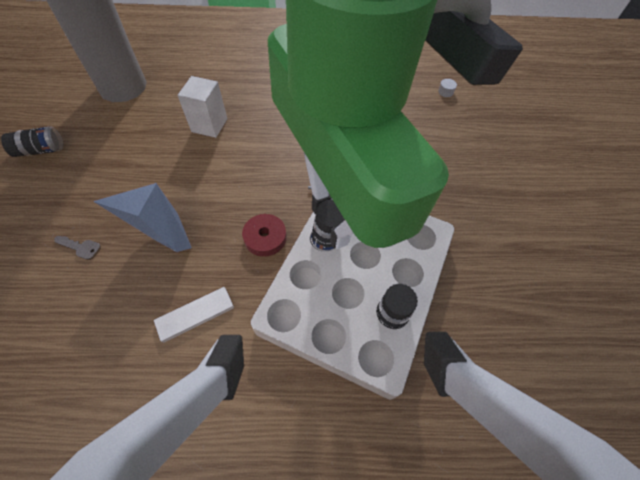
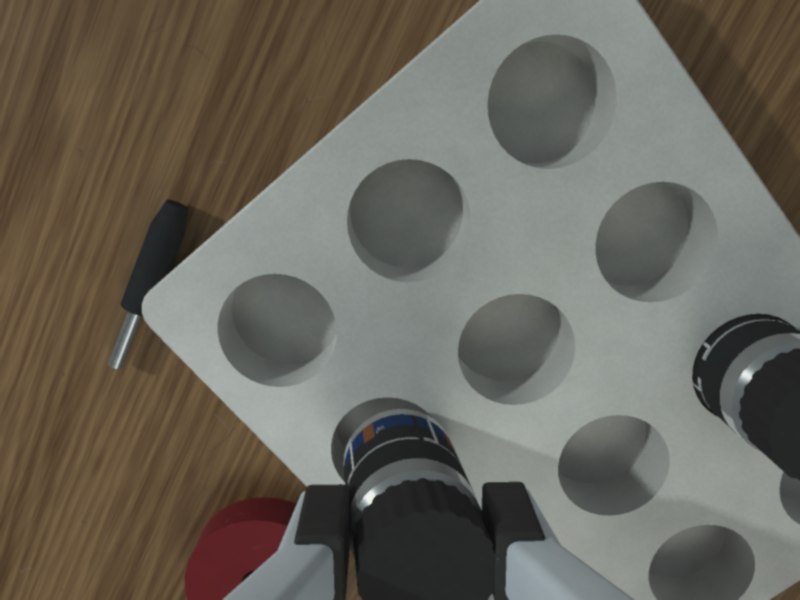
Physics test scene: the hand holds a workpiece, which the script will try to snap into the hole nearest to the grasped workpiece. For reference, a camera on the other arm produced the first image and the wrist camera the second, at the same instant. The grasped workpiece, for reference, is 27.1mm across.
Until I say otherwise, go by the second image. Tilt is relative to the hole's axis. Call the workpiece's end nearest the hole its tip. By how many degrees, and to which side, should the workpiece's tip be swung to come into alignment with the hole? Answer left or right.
5 degrees, right

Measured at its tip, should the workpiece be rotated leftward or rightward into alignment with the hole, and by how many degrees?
Rightward, 5°

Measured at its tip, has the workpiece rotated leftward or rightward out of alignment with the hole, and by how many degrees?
Leftward, 5°

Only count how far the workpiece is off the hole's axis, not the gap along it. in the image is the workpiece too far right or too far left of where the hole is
too far right

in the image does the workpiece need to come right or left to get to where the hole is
left

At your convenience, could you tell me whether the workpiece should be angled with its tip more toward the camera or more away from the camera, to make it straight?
Toward

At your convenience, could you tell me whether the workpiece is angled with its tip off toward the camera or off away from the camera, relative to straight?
Away

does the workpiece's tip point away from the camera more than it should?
yes

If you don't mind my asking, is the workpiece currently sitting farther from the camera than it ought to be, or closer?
farther
